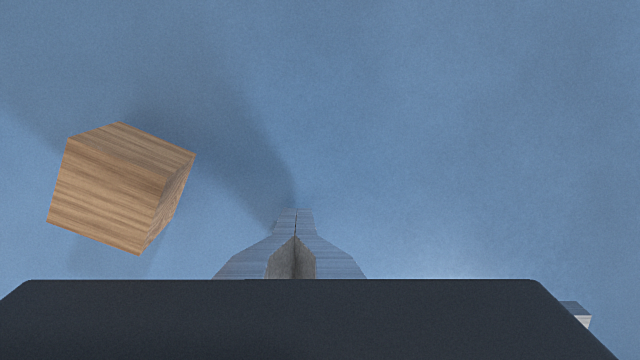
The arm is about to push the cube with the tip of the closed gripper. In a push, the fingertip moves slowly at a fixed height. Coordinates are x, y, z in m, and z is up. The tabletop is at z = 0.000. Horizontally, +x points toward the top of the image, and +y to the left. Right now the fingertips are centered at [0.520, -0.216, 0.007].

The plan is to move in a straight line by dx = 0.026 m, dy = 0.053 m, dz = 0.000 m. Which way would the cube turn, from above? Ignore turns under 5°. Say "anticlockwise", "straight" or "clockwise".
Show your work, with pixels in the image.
The push goes from [297, 235] to [143, 169].
In the image, it goes mostly left.
The center of mass is at [128, 184]. Projected to the push's height, it's at [138, 178].
The push's line passes above the center of mass.
Pushing left, above the center of mass, turns it counterclockwise.
Answer: anticlockwise

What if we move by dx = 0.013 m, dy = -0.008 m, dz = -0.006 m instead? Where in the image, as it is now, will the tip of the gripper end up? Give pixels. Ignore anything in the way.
[318, 197]

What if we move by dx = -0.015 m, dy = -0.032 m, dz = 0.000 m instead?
[380, 268]

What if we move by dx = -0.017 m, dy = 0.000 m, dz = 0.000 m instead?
[298, 274]

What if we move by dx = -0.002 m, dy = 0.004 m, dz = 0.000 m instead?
[287, 238]
